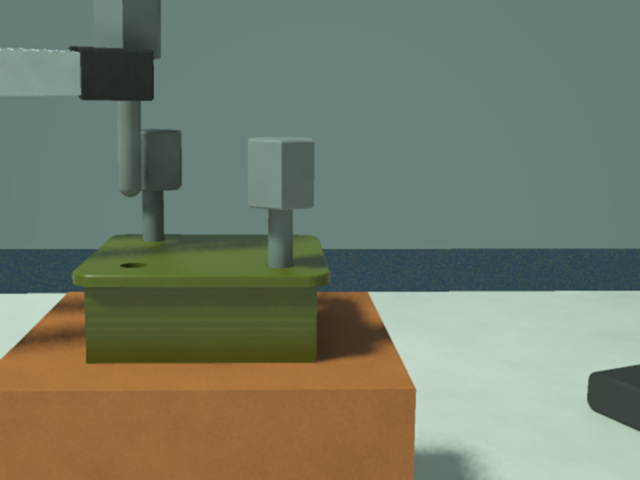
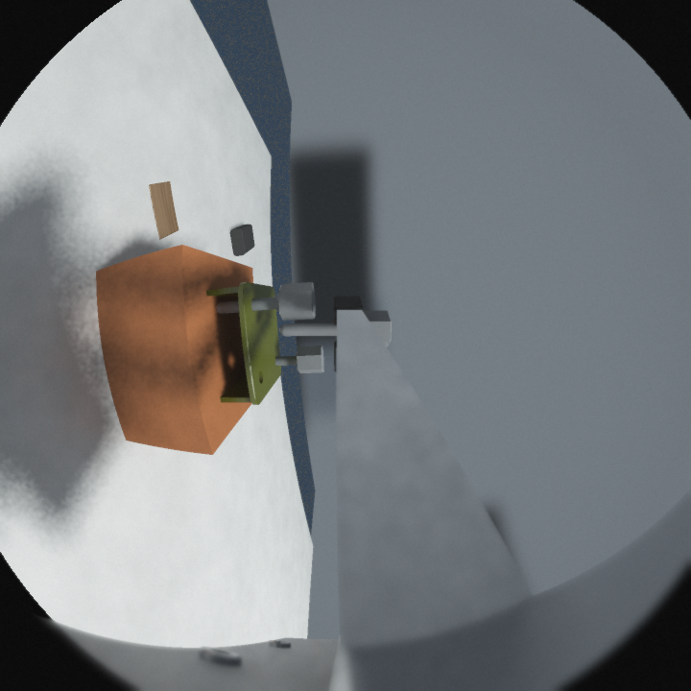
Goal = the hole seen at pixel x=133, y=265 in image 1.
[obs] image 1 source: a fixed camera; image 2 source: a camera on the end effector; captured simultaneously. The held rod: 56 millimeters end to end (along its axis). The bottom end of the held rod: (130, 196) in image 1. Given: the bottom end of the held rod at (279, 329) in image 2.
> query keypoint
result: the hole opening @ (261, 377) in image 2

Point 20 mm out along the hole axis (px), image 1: (132, 188)
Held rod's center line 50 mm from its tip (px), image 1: (128, 15)
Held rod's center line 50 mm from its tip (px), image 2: (376, 329)
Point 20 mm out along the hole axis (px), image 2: (295, 376)
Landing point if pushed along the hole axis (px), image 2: (252, 331)
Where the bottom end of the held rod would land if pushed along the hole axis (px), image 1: (131, 247)
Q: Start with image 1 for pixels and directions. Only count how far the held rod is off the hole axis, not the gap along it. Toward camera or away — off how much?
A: 26.9 mm away from the camera.
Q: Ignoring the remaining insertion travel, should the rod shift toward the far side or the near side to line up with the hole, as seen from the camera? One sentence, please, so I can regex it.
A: It should shift toward the near side.
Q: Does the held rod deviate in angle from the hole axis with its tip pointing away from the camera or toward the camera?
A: Away
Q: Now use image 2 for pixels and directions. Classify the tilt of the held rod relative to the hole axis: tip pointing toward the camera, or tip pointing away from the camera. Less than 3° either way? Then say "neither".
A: neither
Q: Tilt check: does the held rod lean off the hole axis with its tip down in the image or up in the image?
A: Up
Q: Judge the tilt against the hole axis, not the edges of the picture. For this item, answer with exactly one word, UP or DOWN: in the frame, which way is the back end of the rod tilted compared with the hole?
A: DOWN
